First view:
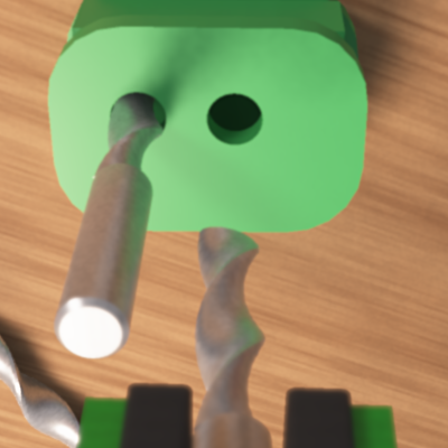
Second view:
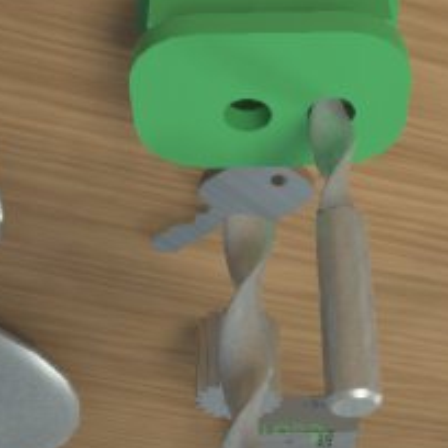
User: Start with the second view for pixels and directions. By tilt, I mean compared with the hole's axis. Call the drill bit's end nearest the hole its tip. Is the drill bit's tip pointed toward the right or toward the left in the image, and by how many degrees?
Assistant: Toward the right, 1.9°

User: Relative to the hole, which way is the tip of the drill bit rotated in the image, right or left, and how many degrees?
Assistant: Right, 1.9 degrees

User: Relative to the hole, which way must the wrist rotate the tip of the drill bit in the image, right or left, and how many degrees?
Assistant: Left, 1.9 degrees

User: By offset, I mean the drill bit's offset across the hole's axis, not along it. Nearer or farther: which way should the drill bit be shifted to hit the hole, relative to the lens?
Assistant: Farther
